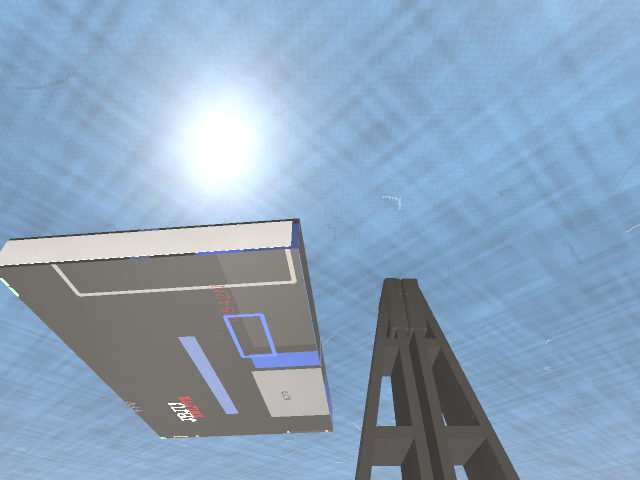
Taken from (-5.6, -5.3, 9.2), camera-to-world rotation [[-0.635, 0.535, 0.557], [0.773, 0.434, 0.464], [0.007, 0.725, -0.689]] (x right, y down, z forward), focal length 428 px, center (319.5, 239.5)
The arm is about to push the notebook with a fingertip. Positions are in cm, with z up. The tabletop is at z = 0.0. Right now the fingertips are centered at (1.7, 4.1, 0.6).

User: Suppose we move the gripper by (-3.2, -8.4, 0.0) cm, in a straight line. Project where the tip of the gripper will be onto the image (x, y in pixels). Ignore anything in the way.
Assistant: (226, 63)

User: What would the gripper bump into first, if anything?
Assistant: Nothing

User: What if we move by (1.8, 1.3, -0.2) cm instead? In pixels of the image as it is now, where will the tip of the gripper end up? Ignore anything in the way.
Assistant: (386, 324)
